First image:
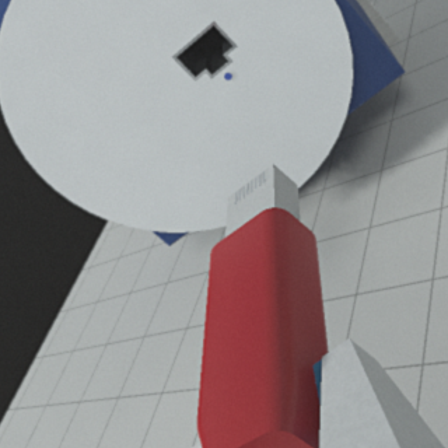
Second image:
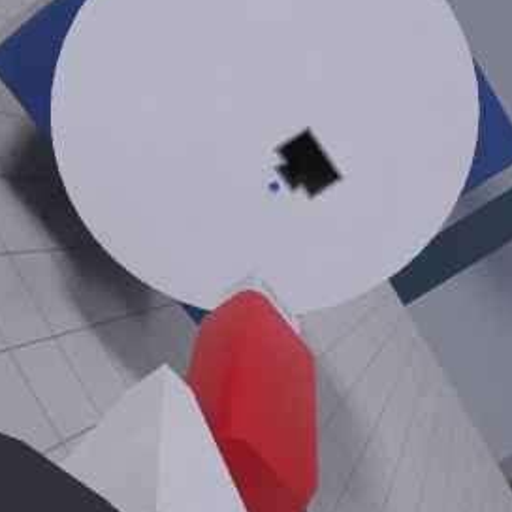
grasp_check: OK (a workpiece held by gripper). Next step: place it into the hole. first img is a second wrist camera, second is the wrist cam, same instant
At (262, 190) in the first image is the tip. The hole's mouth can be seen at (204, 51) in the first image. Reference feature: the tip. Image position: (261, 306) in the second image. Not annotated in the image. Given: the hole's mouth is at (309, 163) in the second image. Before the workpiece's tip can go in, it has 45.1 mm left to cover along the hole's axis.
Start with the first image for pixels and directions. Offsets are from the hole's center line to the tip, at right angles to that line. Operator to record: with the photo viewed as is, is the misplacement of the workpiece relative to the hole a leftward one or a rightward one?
Rightward
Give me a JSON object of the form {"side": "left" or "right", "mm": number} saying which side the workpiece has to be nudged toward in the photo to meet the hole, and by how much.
{"side": "left", "mm": 9.1}
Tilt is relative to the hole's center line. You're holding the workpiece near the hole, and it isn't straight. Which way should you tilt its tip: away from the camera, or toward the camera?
away
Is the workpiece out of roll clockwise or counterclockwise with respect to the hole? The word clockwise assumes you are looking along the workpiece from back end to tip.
Counterclockwise
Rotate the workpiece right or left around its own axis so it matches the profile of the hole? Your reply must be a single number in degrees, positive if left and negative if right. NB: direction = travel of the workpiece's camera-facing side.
-4
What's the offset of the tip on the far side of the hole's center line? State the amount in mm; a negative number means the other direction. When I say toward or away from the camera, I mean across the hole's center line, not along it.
+10.7
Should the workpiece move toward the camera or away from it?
toward
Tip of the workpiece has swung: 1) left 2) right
2
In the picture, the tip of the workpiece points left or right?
right
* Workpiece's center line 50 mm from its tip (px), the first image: (264, 436)
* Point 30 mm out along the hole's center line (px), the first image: (206, 108)
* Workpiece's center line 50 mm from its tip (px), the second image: (243, 475)
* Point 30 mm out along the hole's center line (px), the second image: (322, 219)
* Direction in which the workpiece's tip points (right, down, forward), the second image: [0.07, -0.35, 0.94]
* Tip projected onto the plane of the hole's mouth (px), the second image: (255, 204)
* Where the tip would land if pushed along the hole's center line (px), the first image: (246, 88)
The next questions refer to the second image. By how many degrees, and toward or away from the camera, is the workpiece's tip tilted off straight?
5 degrees, away from the camera.
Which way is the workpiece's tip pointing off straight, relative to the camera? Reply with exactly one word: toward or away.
away
